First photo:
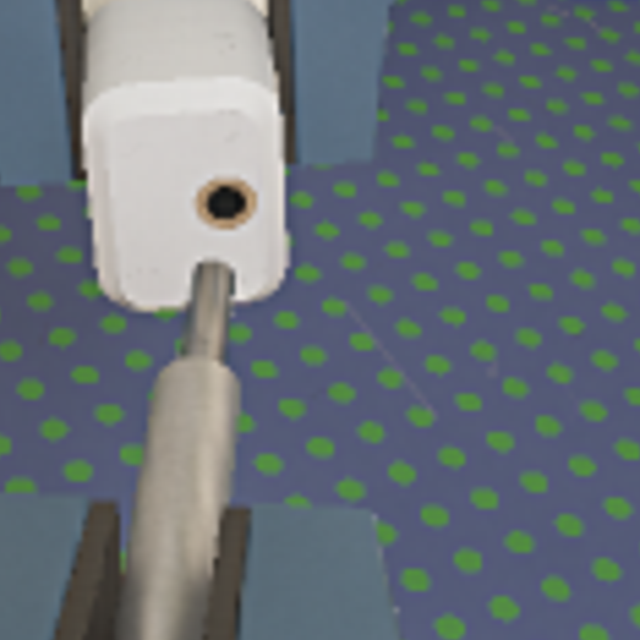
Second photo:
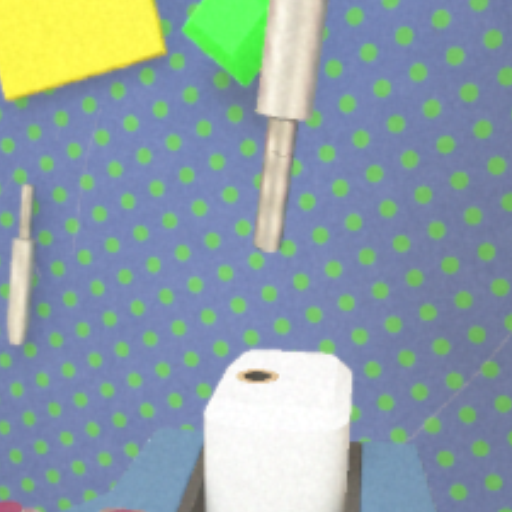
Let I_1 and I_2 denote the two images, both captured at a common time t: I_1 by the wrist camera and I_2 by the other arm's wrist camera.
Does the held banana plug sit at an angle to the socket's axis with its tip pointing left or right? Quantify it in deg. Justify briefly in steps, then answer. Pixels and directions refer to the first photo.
Tip at (214, 274)
30 mm back along its center line: (184, 488)
If it were straight, that would be at (232, 509)
The difference has a component of 46.0 px left
At about 13.14 px/mm, that's 46.0 / 13.14 = 3.5 mm
Its rear end leans asin(3.5 / 30) = 7° that way, so its tip points right
Answer: right, 7°
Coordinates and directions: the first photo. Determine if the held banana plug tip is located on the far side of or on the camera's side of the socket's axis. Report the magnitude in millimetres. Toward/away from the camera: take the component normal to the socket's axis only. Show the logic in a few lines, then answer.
The first photo: tip at (214, 274), socket at (226, 203)
The second photo: tip at (266, 249), socket at (257, 376)
Let g be the gap along the axis, d the offset away from the first photo's camera, and s the offset to the right in the first photo
s ≈ -1.7 mm
In the first photo it looks 6.3 mm out along the axis: 0.57 g + 0.82 d + 0.01 s = 6.3
In the second photo it looks 17.0 mm out along the axis: 0.94 g + 0.34 d + 0.04 s = 17.0
Solving: g = 20.5 mm, d = -6.6 mm
Answer: camera's side, 6.6 mm
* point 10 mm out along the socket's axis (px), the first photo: (231, 261)
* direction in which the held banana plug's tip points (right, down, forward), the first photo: [0.08, -0.49, 0.87]
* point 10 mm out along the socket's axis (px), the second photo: (258, 311)
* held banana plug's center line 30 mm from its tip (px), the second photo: (297, 16)
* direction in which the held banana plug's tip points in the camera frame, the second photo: [-0.13, 0.94, 0.31]
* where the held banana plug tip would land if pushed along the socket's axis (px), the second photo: (264, 392)
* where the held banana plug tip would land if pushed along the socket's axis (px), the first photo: (204, 152)
